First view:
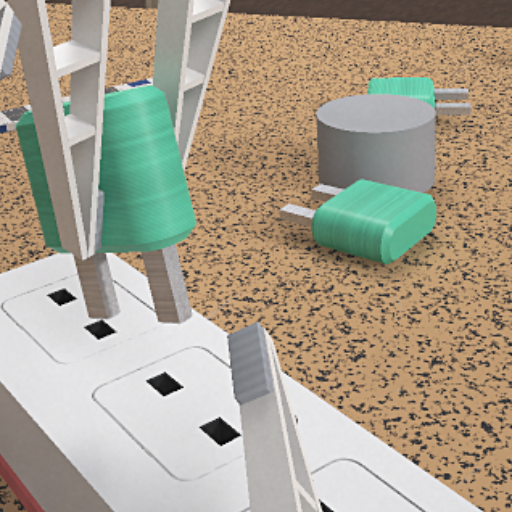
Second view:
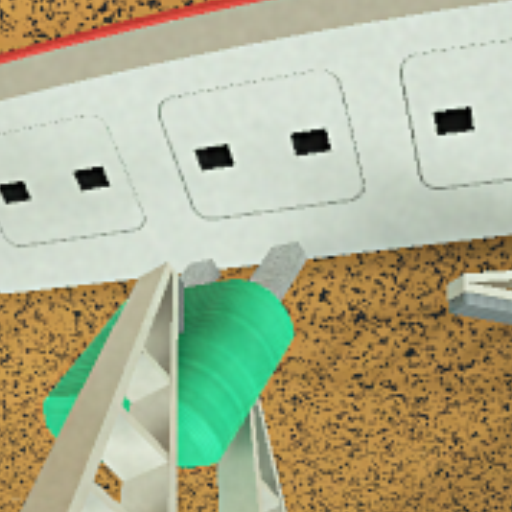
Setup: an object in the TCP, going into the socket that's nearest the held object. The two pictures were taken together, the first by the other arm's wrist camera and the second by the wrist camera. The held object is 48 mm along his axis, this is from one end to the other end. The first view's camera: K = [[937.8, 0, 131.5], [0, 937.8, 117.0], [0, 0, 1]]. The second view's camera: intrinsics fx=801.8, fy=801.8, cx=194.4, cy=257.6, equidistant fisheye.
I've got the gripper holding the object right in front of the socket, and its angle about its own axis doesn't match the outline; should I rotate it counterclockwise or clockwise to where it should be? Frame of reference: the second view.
Rotate it 16° clockwise.
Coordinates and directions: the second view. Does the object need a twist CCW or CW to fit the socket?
It needs a 16° twist CW.
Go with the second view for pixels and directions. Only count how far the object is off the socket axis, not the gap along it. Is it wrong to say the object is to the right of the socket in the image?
No
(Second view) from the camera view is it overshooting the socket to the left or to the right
to the right
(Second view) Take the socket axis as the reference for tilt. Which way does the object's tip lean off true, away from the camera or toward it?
Toward
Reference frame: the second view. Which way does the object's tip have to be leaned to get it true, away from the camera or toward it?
Away
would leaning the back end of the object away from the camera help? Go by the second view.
no
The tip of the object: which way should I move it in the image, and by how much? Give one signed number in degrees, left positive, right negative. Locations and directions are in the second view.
15°
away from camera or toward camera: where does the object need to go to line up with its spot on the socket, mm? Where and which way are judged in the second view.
toward camera, 9.6 mm
